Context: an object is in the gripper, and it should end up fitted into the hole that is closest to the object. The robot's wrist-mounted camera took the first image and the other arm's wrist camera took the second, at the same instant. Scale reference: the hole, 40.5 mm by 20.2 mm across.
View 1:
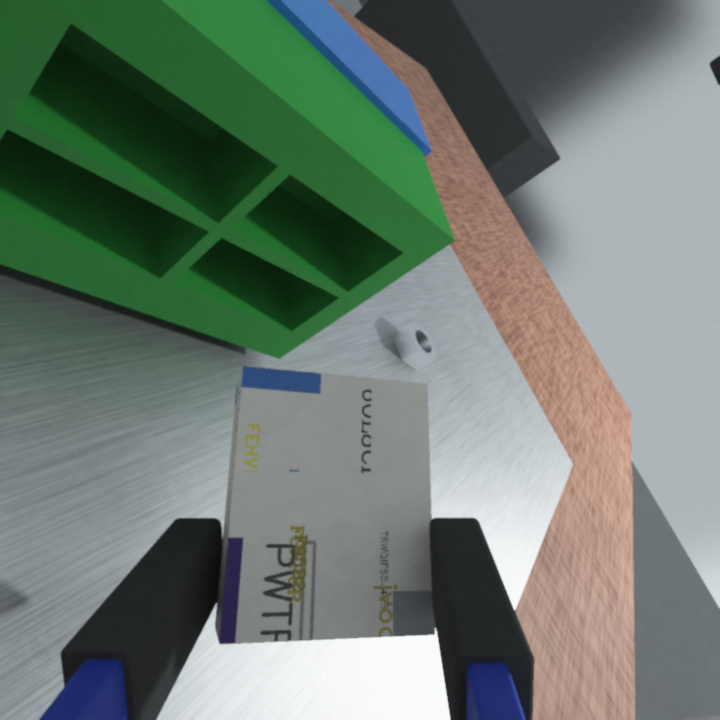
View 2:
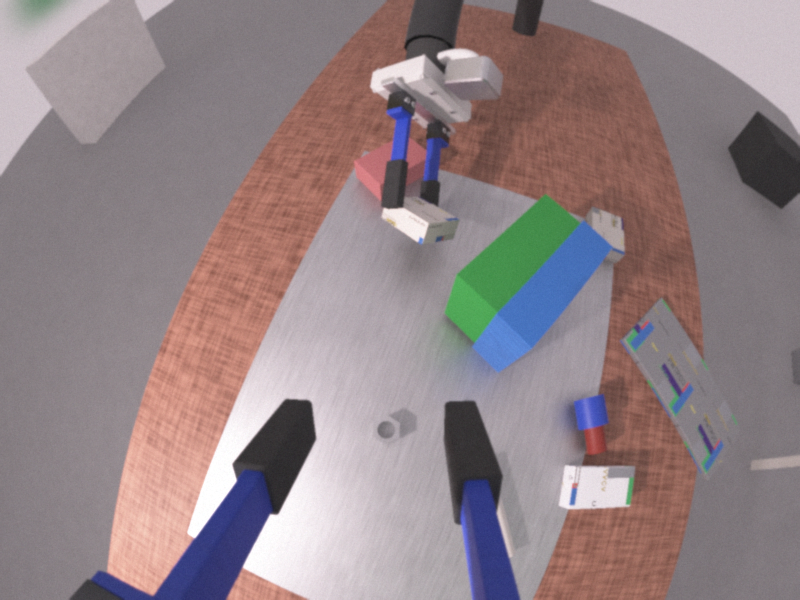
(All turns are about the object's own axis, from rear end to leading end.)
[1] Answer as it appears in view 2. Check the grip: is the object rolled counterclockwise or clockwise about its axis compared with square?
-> counterclockwise
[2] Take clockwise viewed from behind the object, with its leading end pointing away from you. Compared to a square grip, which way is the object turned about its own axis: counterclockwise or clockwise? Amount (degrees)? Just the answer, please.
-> 19.6° clockwise
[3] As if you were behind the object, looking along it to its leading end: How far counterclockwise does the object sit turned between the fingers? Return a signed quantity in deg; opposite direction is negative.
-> -19.6
